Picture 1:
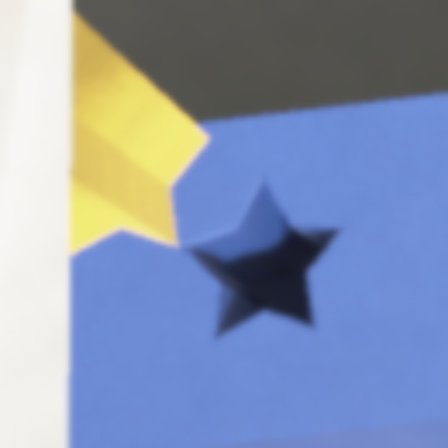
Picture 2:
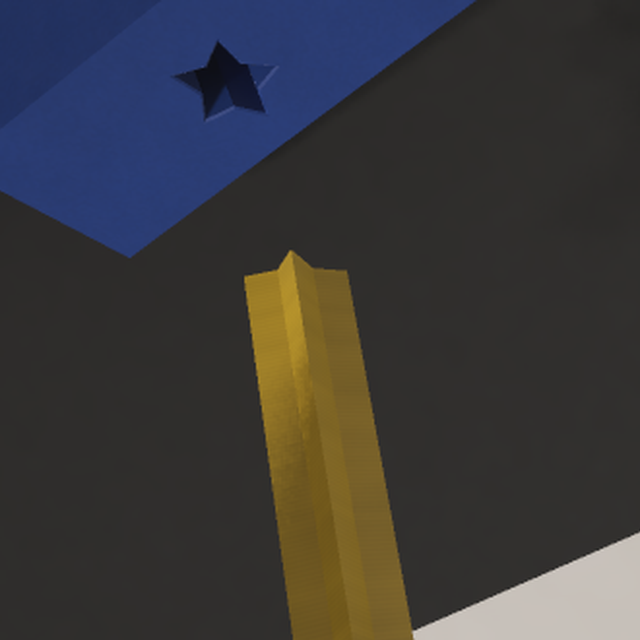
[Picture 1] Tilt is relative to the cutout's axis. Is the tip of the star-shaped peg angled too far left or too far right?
Too far left
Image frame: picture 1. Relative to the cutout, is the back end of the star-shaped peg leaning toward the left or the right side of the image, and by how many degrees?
Toward the right side, 7 degrees
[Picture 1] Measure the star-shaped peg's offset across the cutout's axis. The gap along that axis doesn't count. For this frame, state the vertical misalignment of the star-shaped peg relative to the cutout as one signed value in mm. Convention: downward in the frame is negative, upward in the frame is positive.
-1 mm
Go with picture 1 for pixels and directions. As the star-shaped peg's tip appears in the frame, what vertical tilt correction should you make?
Tip tilted down
